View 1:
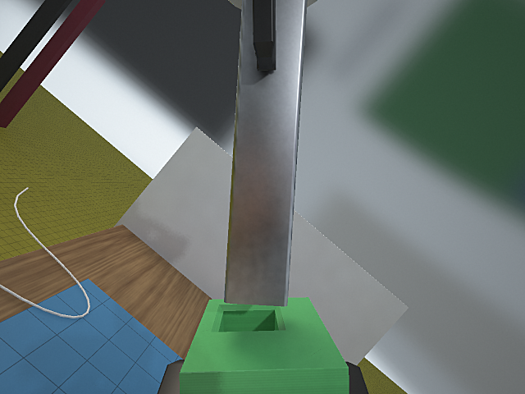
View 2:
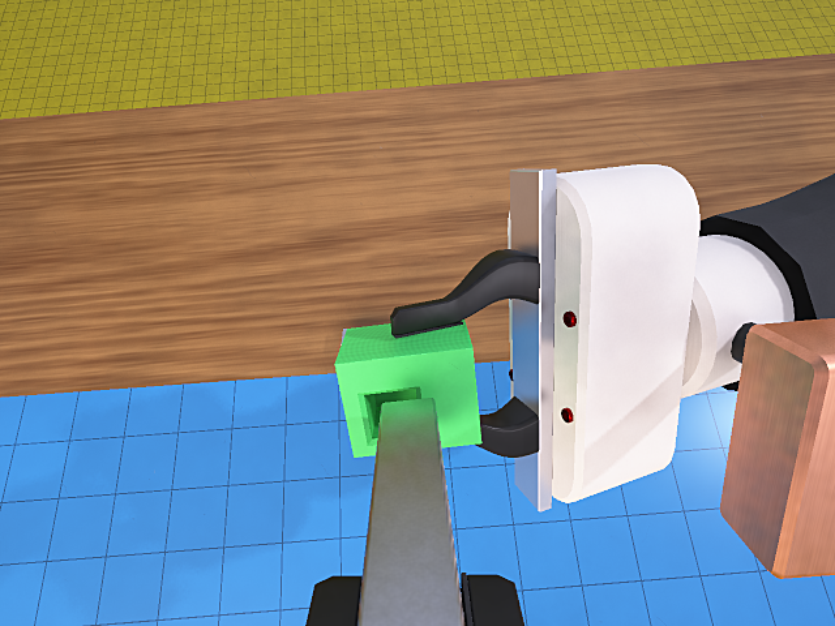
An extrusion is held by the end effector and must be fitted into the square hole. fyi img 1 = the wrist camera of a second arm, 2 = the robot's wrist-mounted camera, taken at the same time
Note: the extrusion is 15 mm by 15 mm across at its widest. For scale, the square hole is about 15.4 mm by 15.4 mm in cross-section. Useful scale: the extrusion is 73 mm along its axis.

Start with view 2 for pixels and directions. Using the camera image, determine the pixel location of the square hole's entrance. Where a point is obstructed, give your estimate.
(393, 417)
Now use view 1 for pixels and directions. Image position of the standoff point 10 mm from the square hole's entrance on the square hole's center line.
(248, 279)
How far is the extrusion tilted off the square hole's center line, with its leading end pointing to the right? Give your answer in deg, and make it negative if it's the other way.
-4
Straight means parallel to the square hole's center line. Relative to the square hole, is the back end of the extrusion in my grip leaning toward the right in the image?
Yes
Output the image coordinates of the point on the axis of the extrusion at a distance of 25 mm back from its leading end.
(262, 196)
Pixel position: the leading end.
(255, 293)
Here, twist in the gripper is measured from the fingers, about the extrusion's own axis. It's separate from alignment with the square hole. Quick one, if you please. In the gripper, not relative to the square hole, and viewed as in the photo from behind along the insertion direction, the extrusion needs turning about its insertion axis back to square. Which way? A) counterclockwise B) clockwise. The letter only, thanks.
B
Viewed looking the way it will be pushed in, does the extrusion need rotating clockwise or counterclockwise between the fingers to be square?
clockwise
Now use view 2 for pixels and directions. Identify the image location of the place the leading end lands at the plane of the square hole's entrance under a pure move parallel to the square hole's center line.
(410, 409)
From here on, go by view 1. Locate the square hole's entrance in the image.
(248, 316)
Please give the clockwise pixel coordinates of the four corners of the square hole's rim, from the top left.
(223, 306), (274, 305), (279, 327), (217, 329)
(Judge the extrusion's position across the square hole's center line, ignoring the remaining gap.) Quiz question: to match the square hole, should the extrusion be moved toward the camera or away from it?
Away from it
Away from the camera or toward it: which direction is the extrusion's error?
Toward the camera.
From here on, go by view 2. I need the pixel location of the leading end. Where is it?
(410, 424)
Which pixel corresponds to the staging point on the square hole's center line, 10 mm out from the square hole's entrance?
(391, 436)
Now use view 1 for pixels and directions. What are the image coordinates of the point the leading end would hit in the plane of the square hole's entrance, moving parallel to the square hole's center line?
(256, 324)
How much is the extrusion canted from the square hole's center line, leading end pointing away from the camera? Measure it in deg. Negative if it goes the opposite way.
1
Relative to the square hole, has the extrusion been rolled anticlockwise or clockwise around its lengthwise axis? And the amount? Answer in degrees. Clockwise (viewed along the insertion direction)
1° clockwise
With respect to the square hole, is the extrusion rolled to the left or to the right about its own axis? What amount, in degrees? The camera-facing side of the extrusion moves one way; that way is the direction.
1° left
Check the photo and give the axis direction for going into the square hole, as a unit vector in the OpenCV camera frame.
[0.01, 1.00, 0.00]
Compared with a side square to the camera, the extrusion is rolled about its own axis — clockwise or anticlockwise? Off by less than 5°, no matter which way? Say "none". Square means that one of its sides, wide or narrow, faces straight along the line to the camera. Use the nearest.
none
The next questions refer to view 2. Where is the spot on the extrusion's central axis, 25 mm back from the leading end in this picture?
(411, 479)
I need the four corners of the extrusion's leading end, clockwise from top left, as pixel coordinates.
(380, 403), (434, 397), (439, 445), (387, 450)
